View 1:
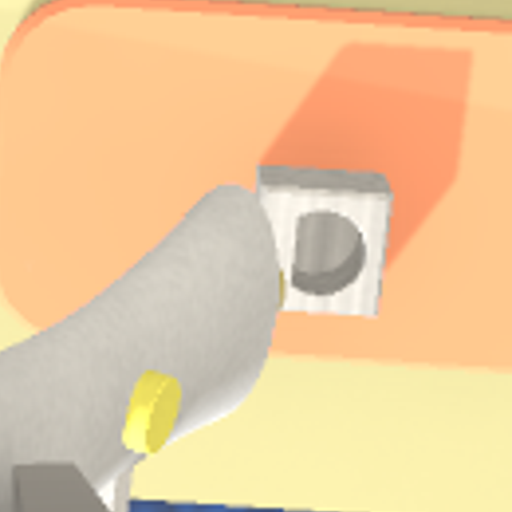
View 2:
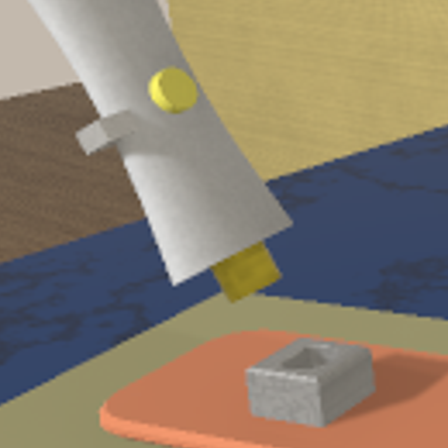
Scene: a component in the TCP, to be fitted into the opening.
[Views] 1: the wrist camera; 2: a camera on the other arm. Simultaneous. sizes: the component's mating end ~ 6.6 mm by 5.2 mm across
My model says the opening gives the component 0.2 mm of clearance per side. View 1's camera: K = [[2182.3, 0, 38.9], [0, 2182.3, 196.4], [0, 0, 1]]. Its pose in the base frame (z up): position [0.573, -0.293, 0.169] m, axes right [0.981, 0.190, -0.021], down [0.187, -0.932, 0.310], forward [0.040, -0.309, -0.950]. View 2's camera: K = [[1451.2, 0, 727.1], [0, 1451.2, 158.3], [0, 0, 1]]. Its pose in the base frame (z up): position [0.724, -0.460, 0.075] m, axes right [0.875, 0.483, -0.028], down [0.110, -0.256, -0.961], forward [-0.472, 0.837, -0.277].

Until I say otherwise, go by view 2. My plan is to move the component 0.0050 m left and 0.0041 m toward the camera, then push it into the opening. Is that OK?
No. That move goes the wrong way. Tilt the component's back end 21° right and 18° toward the camera, pivoting on its leading end. Turn it 3° counterclockwise, as seen from its back end. Move the component 0.0050 m right and 0.0041 m toward the camera. Then guide it straight in.
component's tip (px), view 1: [246, 283]
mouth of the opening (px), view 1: [321, 253]
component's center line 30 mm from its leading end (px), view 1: [61, 420]
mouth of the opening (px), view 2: [308, 356]
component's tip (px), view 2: [256, 290]
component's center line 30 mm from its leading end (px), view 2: [132, 65]
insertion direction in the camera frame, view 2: [0.03, 0.96, 0.28]
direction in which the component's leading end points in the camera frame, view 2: [0.45, 0.89, 0.09]
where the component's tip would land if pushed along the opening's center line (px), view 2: [264, 350]
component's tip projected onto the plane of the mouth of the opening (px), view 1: [239, 249]
